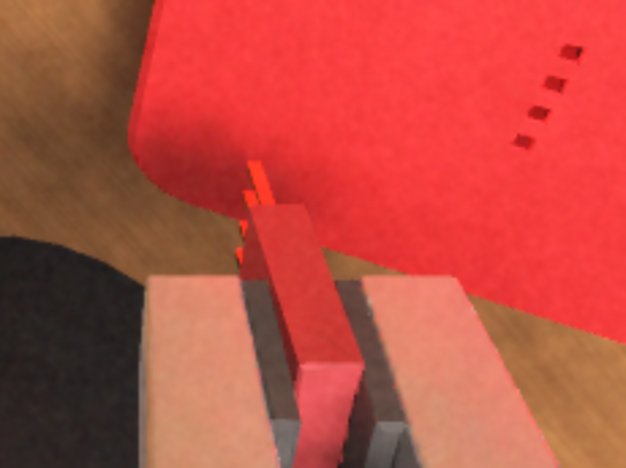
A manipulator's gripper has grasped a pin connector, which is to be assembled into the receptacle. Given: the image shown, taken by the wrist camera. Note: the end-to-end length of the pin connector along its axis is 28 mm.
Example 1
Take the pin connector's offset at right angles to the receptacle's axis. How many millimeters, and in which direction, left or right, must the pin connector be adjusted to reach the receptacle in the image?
22 mm, right
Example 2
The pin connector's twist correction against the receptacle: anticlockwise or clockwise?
The twist correction is clockwise.
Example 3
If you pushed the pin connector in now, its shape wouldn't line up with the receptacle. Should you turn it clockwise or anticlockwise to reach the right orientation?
Turn it clockwise.
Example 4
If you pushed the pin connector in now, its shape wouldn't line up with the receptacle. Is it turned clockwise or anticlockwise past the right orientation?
It's turned anticlockwise past it.
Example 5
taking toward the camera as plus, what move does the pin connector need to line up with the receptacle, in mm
+8 mm
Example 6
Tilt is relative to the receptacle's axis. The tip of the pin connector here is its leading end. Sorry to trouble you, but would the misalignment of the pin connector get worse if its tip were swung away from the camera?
Yes
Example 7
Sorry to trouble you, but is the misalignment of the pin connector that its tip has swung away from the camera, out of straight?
Yes
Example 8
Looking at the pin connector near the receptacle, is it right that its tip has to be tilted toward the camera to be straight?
Yes
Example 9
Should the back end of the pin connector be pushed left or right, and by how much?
Left, 23°
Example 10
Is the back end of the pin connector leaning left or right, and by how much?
Right, 23°
